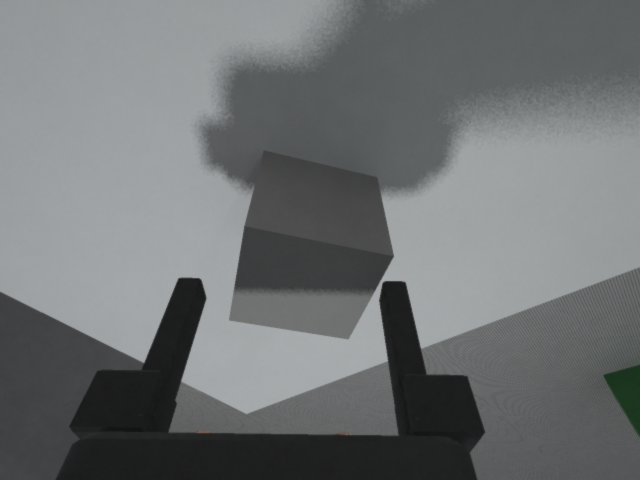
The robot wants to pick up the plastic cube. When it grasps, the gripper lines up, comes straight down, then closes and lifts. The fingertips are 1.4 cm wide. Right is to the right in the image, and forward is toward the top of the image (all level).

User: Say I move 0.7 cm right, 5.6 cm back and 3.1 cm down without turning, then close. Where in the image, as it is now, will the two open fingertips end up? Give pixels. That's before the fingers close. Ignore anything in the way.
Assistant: [248, 310] and [375, 312]

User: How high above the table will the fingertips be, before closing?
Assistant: 4.0 cm

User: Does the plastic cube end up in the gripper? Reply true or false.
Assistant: false
